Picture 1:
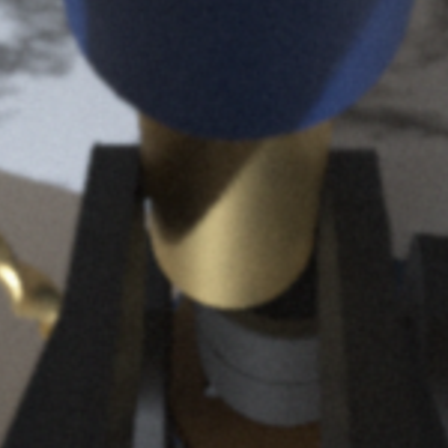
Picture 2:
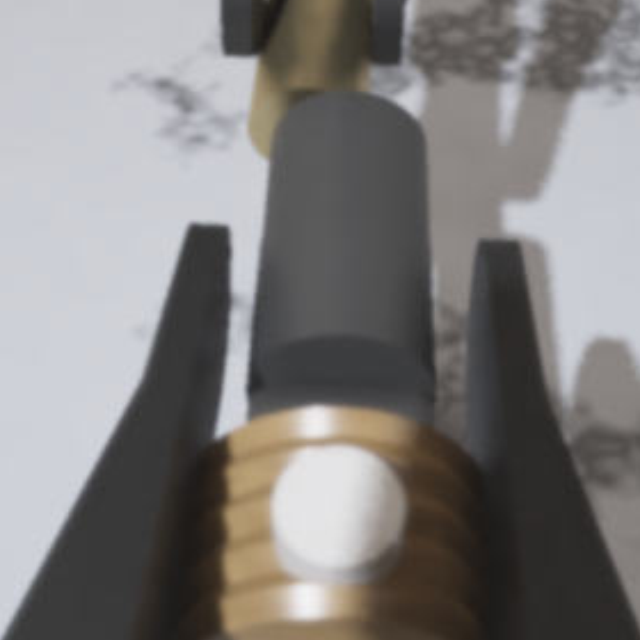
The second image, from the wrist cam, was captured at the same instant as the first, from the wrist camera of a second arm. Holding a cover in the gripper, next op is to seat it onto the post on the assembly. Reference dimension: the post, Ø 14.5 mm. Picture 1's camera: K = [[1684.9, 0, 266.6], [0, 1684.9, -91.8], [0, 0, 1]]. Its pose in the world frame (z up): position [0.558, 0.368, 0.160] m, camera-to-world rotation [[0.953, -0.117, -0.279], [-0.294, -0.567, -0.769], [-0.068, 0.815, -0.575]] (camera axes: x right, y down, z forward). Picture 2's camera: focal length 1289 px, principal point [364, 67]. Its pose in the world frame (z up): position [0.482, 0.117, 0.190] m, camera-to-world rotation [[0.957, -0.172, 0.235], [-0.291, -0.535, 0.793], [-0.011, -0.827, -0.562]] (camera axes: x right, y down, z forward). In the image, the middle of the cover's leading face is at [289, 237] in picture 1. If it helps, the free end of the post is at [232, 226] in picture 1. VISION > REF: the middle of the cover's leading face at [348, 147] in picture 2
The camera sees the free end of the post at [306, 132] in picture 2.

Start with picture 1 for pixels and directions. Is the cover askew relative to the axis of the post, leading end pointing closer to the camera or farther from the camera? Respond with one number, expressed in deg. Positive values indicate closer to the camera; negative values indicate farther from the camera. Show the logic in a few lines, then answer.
Leading end at [289, 237]
50 mm back along its center line: [283, 370]
If it were straight, that would be at [273, 361]
The difference has a component of 8.1 px closer to the camera
At about 8.72 px/mm, that's 8.1 / 8.72 = 0.9 mm
Its tail end leans asin(0.9 / 50) = 1° that way, so its leading end points farther from the camera
Answer: -1
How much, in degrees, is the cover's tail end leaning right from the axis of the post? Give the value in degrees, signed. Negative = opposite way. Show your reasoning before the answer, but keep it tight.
Leading end at [289, 237]
50 mm back along its center line: [283, 370]
If it were straight, that would be at [273, 361]
The difference has a component of 10.1 px right
At about 8.62 px/mm, that's 10.1 / 8.62 = 1.2 mm
Its tail end leans asin(1.2 / 50) = 1° that way, so its leading end points left
Answer: 1
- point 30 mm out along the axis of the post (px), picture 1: [230, 310]
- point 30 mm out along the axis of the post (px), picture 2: [286, 338]
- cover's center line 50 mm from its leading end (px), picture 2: [335, 540]
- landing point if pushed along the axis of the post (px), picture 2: [349, 133]
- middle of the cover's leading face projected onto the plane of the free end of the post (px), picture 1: [290, 230]
